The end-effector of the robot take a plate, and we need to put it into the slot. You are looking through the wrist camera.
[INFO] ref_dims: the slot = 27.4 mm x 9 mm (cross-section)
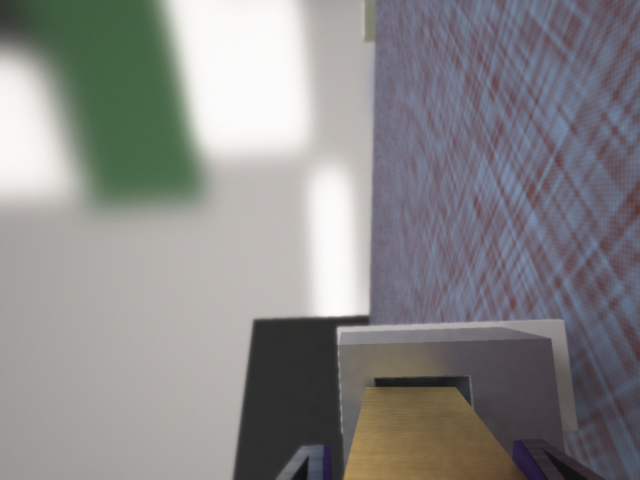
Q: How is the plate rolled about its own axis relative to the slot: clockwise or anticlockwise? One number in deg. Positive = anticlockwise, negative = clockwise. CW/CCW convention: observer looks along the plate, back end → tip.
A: 0
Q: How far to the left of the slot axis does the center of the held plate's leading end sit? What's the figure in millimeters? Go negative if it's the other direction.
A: +4
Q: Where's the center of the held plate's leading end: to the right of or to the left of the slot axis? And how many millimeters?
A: 4 mm left
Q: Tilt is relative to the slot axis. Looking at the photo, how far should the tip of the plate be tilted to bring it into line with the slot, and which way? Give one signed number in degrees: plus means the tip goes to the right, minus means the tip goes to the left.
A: -5°
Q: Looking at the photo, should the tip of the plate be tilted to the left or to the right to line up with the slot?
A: To the left.
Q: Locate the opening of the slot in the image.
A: (423, 393)
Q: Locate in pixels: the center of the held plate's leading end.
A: (410, 399)
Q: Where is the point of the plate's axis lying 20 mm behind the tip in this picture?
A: (415, 421)
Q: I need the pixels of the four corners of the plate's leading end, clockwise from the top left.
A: (366, 387), (455, 386), (457, 412), (367, 411)
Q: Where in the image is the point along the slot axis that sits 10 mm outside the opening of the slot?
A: (430, 403)
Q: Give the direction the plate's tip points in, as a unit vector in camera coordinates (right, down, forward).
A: [0.17, 0.15, 0.97]
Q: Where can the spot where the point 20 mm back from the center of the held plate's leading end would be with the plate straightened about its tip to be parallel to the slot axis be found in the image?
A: (424, 423)
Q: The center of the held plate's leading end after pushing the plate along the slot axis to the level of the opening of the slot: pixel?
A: (409, 396)
